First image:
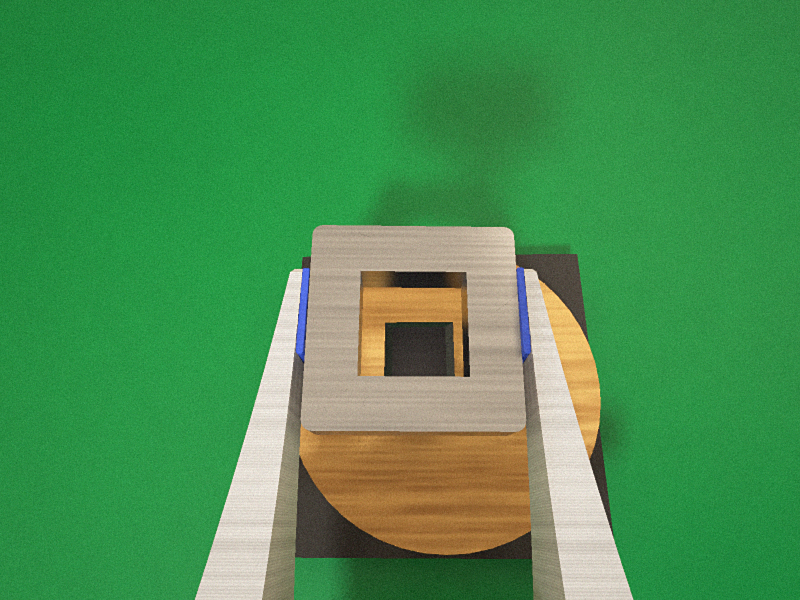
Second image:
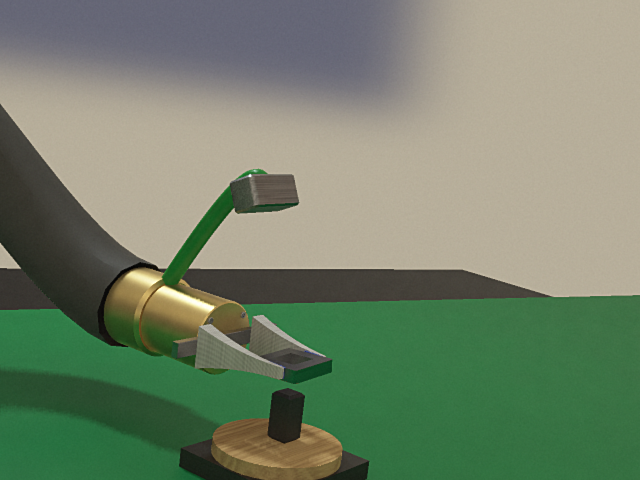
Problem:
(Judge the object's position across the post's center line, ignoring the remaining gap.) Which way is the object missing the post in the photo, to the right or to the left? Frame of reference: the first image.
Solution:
It's missing it to the left.

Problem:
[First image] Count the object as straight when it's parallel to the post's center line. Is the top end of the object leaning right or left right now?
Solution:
Right

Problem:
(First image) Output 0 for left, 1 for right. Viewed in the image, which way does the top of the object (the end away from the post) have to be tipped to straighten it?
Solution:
0

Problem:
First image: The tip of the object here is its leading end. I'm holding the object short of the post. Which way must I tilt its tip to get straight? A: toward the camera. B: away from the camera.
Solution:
A

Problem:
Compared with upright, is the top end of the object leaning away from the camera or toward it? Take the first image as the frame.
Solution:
toward
